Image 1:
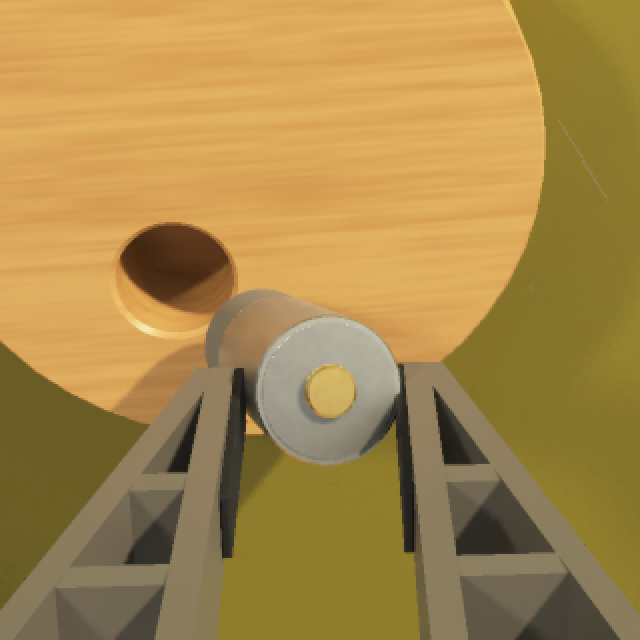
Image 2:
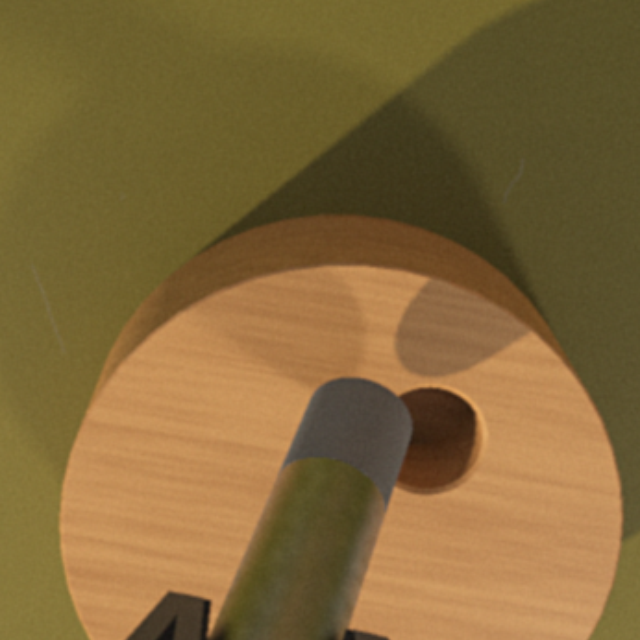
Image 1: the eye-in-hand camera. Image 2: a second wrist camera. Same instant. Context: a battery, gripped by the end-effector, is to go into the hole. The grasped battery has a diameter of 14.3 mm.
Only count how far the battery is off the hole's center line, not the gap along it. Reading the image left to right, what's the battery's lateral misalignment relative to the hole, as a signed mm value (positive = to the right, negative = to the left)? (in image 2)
-8.6 mm
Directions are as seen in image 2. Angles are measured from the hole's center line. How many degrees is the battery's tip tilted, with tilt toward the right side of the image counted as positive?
19°
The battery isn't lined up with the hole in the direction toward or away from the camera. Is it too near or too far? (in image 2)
Too near
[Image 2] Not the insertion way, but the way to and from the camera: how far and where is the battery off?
9.1 mm too close to the camera
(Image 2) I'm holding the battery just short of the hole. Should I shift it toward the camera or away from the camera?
I should shift it away from the camera.
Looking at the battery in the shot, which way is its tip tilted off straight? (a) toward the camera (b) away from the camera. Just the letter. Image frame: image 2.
a
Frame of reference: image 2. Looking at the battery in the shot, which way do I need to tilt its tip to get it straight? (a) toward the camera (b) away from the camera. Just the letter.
b
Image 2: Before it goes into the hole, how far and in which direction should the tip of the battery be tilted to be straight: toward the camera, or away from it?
15° away from the camera
